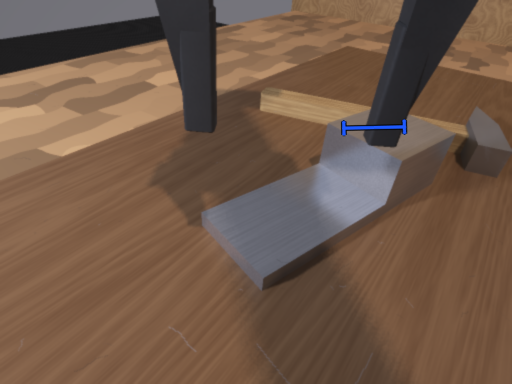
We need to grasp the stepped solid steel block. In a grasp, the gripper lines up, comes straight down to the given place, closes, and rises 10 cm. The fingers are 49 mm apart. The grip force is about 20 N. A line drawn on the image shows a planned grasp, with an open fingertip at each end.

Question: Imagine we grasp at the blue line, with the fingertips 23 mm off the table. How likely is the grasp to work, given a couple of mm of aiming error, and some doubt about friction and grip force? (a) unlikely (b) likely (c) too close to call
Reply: a
